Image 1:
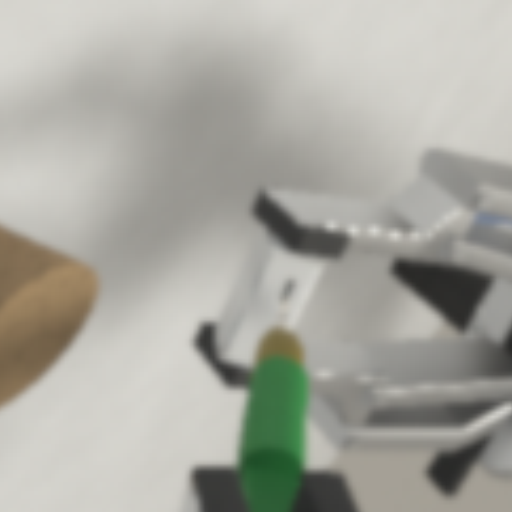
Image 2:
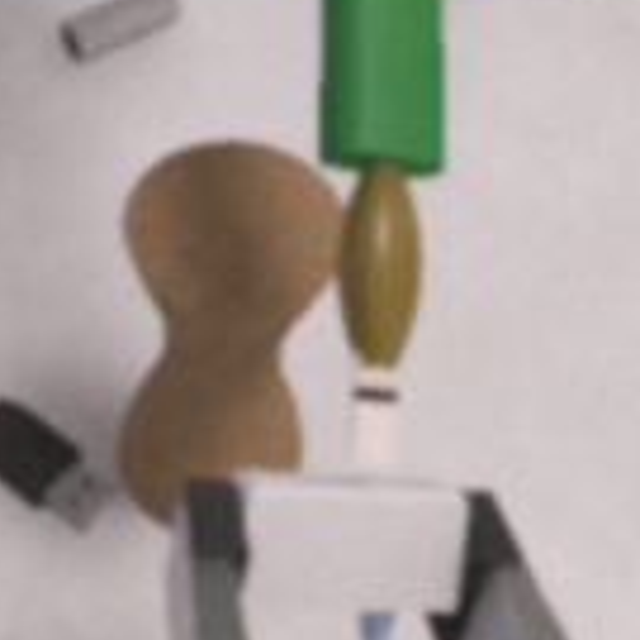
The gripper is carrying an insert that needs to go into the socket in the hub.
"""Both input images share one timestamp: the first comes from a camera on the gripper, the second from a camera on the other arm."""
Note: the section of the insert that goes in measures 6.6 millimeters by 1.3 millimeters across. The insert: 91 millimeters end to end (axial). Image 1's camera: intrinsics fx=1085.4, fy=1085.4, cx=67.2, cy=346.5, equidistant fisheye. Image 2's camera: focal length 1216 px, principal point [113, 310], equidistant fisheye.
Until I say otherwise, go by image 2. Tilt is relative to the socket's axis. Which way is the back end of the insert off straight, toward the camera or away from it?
Away from the camera, by 8°.
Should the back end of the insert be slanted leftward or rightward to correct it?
It should be slanted rightward.
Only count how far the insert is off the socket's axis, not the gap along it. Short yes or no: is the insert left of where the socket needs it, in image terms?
Yes
